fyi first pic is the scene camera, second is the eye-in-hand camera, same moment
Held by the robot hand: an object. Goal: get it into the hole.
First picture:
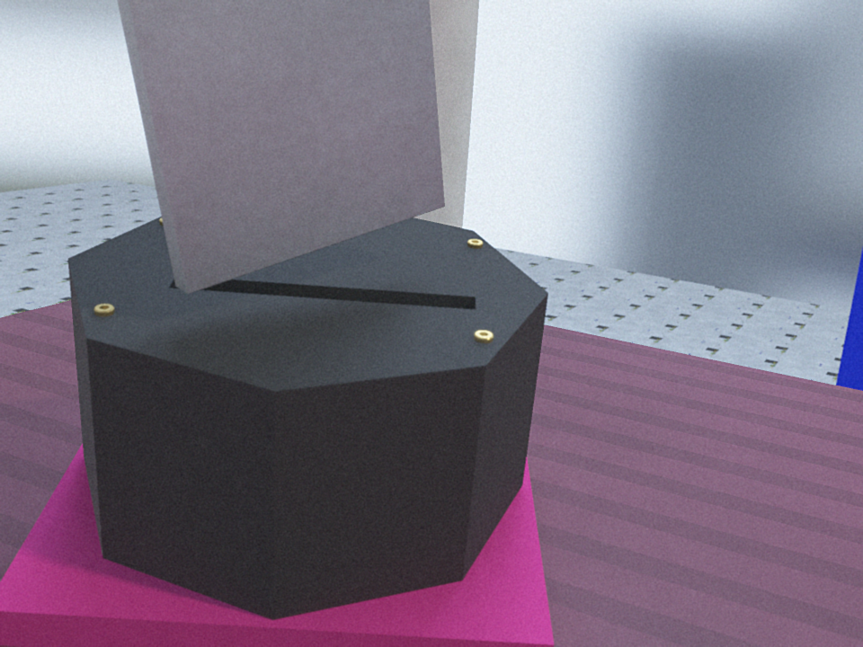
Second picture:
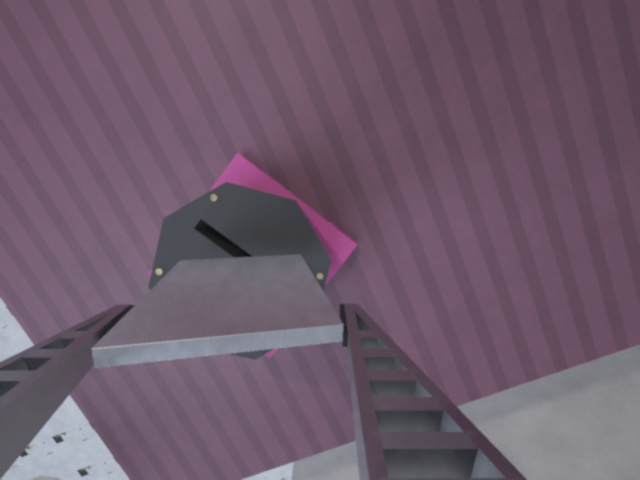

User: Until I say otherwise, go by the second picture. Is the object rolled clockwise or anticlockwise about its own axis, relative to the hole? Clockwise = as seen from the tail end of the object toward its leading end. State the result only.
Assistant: Anticlockwise
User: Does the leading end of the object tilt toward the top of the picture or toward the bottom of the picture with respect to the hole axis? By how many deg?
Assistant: Up, 4 deg
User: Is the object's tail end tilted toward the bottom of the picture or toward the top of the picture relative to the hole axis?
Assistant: Down
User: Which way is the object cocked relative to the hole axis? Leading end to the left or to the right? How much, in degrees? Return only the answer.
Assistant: Left, 8 deg
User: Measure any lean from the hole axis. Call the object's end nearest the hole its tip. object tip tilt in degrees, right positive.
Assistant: -8
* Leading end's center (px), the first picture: (319, 244)
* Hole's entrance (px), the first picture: (324, 292)
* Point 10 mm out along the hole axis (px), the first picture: (326, 250)
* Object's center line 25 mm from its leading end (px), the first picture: (304, 132)
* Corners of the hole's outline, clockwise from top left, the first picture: (176, 275), (475, 296), (476, 309), (168, 287)
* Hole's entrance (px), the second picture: (244, 257)
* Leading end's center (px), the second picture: (243, 261)
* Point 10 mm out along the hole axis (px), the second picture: (241, 260)
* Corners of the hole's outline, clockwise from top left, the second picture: (200, 218), (292, 285), (285, 294), (193, 228)
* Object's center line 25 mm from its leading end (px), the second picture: (240, 274)
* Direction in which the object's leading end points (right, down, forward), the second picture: [-0.20, -0.18, 0.96]
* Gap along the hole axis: 11.5 mm
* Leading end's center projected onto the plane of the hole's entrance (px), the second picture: (246, 258)
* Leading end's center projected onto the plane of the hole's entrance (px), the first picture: (318, 292)
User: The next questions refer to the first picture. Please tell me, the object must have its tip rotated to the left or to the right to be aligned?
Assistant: To the left.
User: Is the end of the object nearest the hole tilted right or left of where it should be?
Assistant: right
